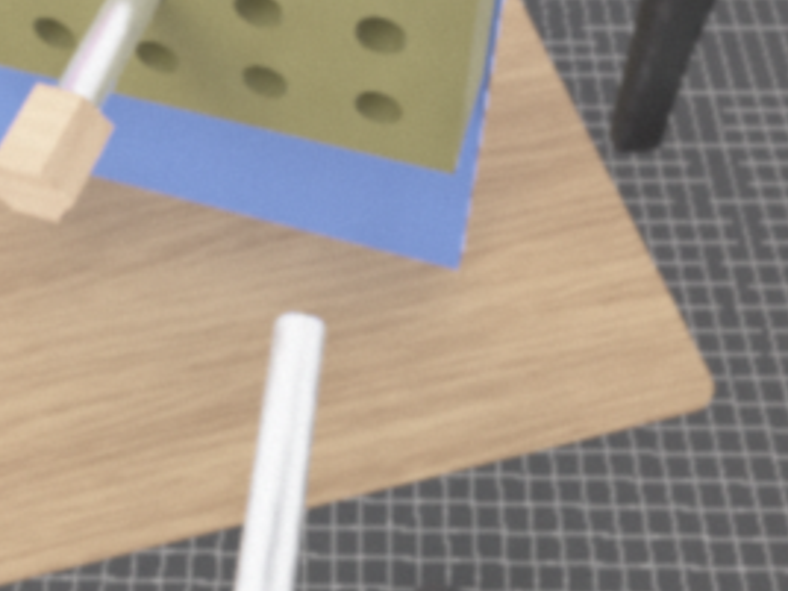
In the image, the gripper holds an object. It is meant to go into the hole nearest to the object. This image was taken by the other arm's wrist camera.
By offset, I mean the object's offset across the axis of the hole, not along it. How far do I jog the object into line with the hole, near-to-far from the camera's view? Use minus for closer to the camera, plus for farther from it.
+2.4 mm
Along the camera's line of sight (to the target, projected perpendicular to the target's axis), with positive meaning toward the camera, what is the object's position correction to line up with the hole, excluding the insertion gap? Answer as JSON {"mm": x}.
{"mm": -2.4}
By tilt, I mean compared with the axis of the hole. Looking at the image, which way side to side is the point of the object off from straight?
Left
